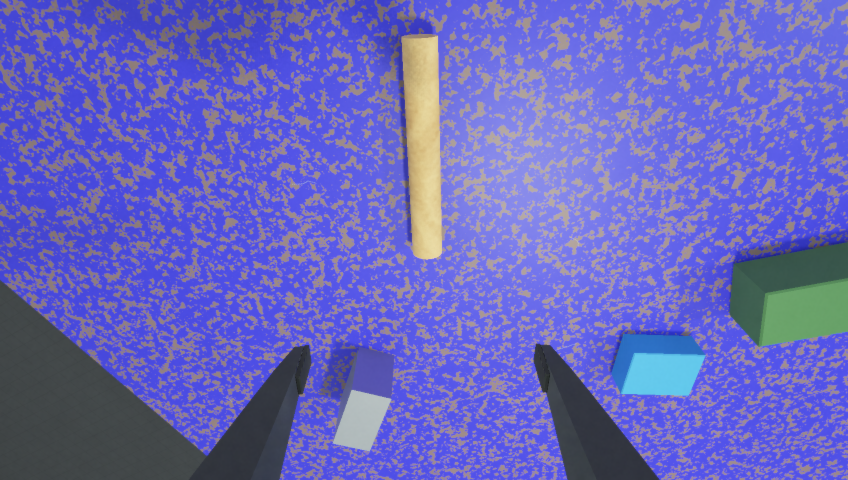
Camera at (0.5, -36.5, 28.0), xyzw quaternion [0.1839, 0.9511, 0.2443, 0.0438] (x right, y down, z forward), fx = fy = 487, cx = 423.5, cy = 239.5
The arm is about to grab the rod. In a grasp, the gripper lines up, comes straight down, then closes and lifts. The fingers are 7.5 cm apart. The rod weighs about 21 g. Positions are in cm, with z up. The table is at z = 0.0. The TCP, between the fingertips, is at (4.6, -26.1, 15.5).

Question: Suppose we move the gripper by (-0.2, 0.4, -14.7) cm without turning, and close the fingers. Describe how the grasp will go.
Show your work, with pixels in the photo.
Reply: Open fingertips: (365, 189) and (489, 189)
Their height above the table: 0.8 cm
Way in: clear.
The fingers overlap it by 1.1 cm from their tips.
Width at the pads: 1.8 cm
Once gripped, the pads press on it head-on.
Weight: about 21 g
Center of mass: (423, 155), 2.2 cm horizontally from the middle of where it's gripped
The pads can hold that.
Answer: It's held firmly, and lifts cleanly.

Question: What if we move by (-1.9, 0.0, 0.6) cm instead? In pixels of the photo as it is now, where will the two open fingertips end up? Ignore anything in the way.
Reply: (361, 349) and (597, 348)

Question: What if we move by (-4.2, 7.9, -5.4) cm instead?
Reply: (485, 365) and (638, 364)

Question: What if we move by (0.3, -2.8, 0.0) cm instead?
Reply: (258, 293) and (499, 291)

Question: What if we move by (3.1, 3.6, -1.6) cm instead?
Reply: (291, 411) and (475, 410)
